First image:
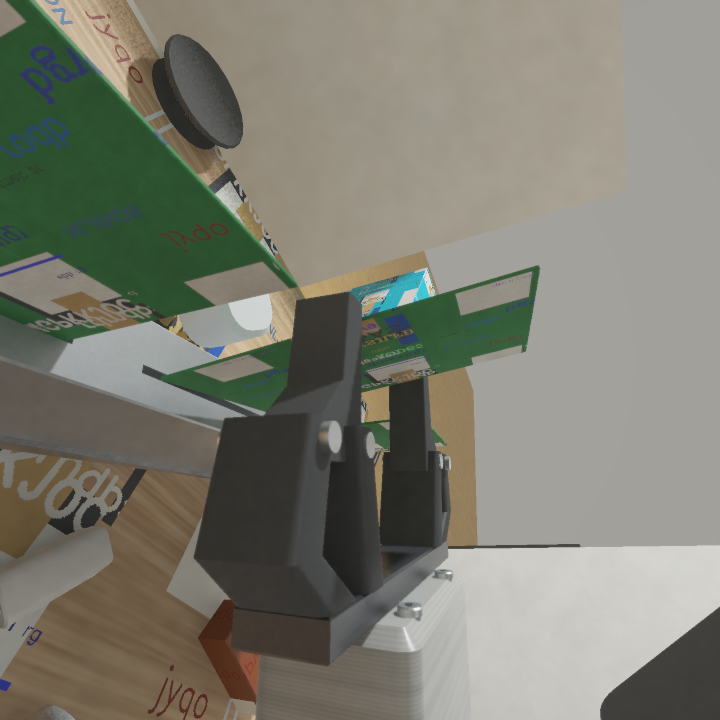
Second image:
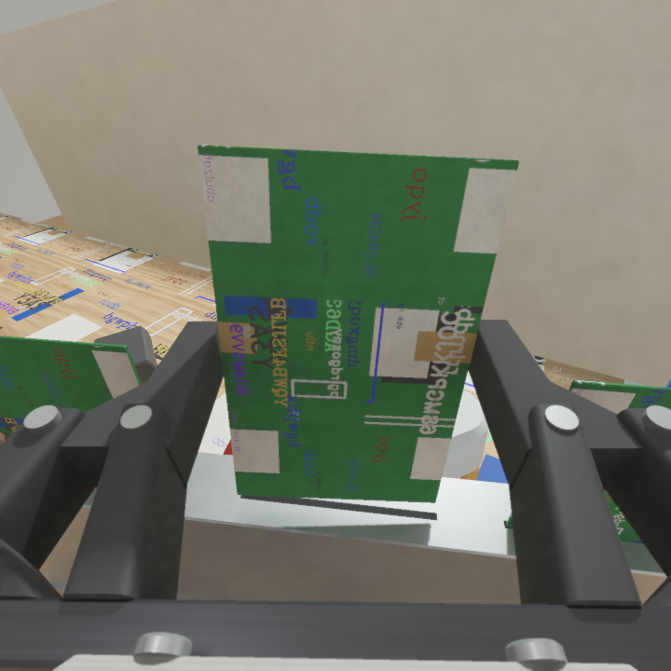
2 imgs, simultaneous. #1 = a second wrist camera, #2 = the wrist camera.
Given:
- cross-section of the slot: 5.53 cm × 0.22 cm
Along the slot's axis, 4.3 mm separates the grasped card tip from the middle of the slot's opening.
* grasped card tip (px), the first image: [228, 399]
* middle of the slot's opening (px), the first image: [216, 399]
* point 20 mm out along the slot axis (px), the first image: [275, 390]
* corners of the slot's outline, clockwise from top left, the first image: [143, 364], [266, 417], [265, 424], [142, 373]
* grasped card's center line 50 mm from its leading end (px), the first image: [390, 356]
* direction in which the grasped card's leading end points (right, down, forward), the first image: [-0.94, 0.25, 0.24]
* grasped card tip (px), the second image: [336, 498]
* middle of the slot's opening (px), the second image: [336, 505]
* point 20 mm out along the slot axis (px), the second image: [337, 460]
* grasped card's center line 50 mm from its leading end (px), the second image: [346, 338]
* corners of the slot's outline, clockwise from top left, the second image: [242, 491], [436, 512], [436, 520], [240, 498]
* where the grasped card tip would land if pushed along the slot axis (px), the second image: [336, 506]
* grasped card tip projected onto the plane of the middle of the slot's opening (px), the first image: [216, 401]
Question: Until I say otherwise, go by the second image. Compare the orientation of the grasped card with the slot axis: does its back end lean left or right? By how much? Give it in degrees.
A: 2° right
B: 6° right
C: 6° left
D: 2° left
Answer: A
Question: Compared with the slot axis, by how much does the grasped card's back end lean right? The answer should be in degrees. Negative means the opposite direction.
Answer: 2
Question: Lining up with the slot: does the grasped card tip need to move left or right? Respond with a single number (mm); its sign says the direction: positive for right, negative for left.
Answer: 0.1
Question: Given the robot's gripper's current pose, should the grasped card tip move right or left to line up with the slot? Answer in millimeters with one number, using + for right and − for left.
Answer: 0.1
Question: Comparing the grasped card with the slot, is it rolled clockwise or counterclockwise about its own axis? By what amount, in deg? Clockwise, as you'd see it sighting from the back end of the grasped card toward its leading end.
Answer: counterclockwise, 6°
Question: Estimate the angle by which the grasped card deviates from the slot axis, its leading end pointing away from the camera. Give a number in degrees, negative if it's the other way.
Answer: -7
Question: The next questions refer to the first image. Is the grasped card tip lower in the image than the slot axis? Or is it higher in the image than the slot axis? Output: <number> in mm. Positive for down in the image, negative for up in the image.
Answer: 0.4
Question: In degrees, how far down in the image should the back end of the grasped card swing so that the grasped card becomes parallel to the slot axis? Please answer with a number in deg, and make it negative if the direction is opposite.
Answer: 6
